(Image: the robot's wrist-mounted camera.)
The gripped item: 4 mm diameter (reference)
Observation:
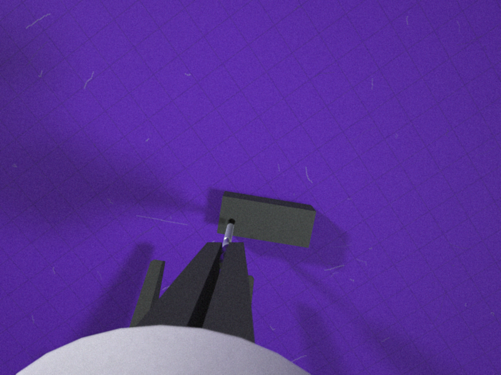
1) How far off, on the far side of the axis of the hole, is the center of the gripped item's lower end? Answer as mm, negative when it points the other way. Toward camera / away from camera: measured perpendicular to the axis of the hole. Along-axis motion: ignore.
+0.1
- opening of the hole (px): (231, 222)
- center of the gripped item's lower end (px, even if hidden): (230, 226)
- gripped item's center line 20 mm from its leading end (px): (228, 237)
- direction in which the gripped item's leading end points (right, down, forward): [0.00, -0.18, 0.98]
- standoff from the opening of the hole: 8.0 mm
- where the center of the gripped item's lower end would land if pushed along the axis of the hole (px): (231, 222)
